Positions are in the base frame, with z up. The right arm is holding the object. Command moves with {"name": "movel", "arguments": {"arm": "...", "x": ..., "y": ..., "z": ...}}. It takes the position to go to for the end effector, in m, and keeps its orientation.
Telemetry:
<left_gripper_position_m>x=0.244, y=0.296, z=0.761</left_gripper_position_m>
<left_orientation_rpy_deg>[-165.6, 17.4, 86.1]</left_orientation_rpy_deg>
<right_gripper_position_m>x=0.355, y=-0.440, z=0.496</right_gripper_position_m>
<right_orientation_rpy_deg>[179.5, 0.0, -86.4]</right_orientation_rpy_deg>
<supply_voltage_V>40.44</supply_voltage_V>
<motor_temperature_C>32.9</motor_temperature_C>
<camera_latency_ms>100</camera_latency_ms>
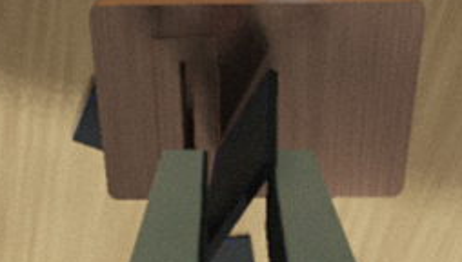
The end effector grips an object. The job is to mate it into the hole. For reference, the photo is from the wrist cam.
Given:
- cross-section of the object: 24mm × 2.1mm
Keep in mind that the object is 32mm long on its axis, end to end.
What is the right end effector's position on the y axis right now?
-0.440 m

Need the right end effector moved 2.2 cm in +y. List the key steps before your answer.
Now at x=0.355, y=-0.440, z=0.496
Move by x=0.000, y=0.022, z=0.000
x: 0.355 + 0.000 = 0.355
y: -0.440 + 0.022 = -0.418
z: 0.496 + 0.000 = 0.496
=> {"name": "movel", "arguments": {"arm": "right", "x": 0.355, "y": -0.418, "z": 0.496}}

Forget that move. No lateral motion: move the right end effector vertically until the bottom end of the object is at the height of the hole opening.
{"name": "movel", "arguments": {"arm": "right", "x": 0.355, "y": -0.440, "z": 0.495}}
